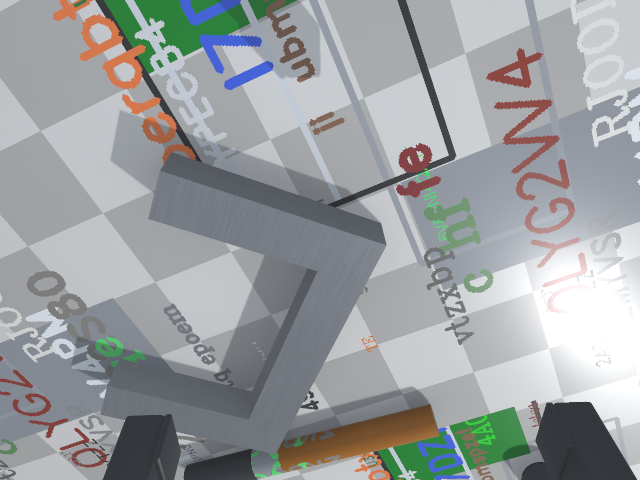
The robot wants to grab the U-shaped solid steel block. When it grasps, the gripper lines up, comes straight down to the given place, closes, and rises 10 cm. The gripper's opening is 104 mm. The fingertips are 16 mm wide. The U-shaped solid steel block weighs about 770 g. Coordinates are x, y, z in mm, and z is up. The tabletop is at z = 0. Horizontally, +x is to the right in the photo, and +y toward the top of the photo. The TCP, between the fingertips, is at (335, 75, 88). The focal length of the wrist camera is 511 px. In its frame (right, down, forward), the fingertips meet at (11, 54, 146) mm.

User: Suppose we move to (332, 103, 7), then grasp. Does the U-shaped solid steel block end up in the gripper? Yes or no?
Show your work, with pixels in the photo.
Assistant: Open fingertips: (205, 211) and (469, 204)
Their height above the table: 7 mm
Way in: a finger hits the U-shaped solid steel block at (201, 234).
Answer: No
